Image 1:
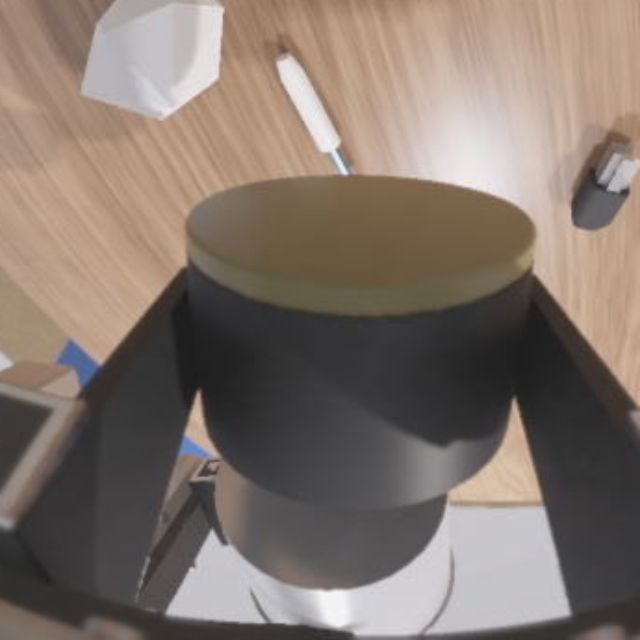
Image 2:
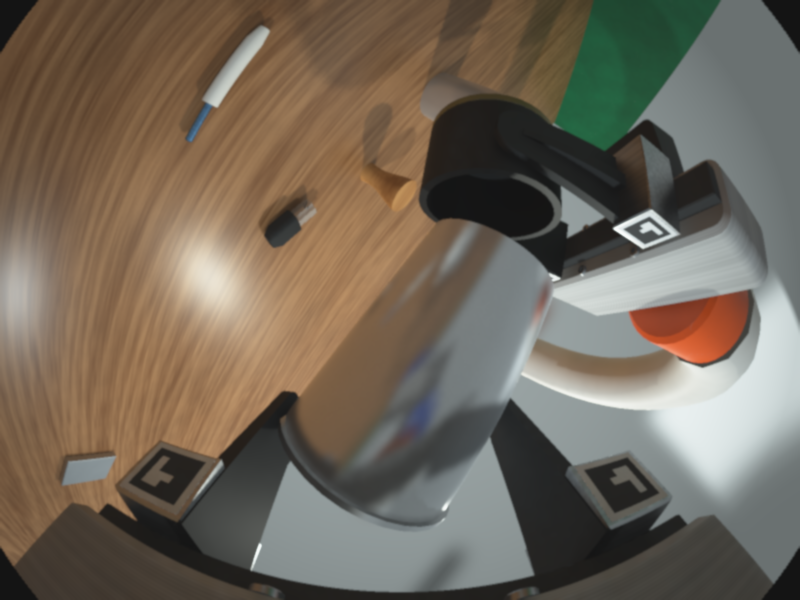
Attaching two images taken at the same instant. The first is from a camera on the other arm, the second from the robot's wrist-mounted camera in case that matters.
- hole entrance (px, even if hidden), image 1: (356, 401)
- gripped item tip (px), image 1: (329, 485)
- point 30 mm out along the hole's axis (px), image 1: (353, 512)
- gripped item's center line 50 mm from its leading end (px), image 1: (345, 551)
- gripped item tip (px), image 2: (491, 264)
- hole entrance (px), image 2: (489, 211)
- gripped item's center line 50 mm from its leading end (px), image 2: (408, 400)
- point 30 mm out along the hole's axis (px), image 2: (481, 292)
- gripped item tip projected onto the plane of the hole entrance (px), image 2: (496, 206)
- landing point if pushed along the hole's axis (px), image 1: (329, 403)
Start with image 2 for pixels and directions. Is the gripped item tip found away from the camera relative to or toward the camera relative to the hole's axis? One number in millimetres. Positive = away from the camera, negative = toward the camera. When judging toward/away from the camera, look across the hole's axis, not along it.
-4
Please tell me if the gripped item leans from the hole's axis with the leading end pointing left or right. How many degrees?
right, 22°
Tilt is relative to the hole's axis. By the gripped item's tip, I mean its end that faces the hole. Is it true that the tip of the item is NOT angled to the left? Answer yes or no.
yes
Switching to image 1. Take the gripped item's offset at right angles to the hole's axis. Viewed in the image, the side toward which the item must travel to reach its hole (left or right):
Right
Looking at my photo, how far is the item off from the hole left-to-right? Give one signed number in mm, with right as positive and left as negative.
-5 mm
